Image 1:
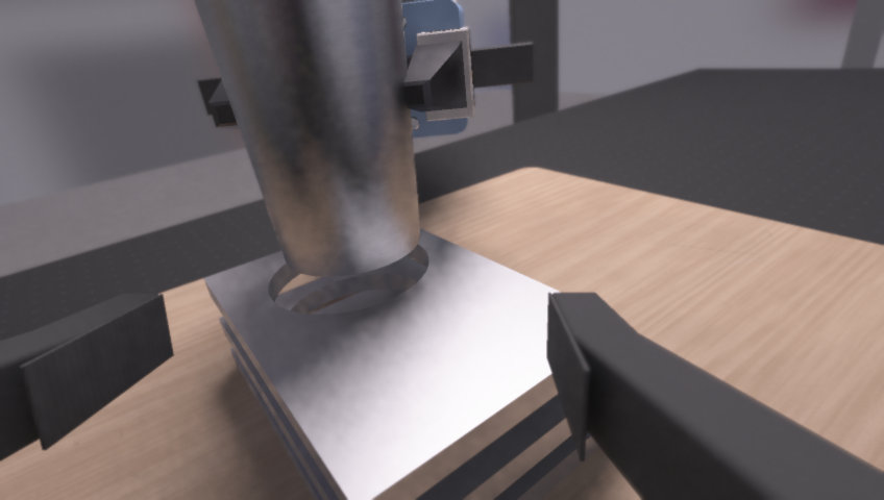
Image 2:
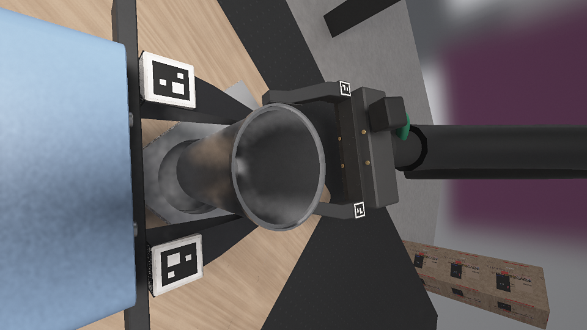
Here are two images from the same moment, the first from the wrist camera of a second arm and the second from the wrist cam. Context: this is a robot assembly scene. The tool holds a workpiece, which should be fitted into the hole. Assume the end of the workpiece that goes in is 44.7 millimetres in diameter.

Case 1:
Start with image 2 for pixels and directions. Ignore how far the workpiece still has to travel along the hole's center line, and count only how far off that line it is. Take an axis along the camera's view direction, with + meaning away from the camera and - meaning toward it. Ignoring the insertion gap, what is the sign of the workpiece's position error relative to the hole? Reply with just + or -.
+
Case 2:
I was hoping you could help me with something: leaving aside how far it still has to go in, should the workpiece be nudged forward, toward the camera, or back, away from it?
forward
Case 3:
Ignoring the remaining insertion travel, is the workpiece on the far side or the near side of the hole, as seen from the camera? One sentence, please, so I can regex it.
It is on the far side.
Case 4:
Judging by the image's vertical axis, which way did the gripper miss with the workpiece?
Up
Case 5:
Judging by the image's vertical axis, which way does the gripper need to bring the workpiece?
Down
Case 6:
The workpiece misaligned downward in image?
No
